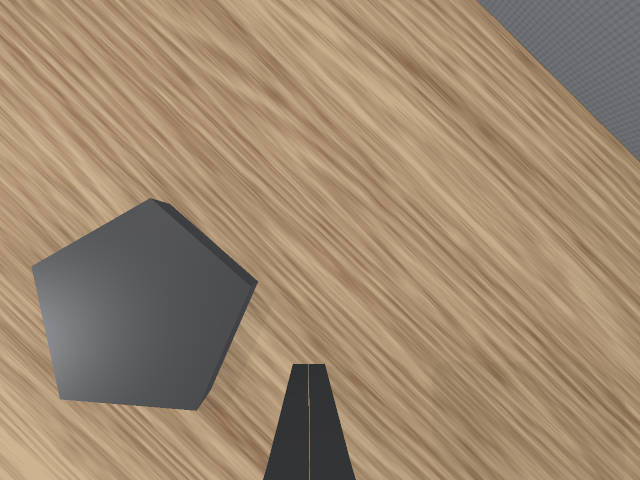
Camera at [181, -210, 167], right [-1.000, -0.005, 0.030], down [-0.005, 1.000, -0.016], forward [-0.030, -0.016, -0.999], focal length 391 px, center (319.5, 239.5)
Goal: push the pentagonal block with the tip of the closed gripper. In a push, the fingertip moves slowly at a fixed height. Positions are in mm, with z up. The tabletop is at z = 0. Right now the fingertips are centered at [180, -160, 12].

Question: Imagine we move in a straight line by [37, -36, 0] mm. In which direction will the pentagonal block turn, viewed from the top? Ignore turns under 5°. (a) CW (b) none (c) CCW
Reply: c
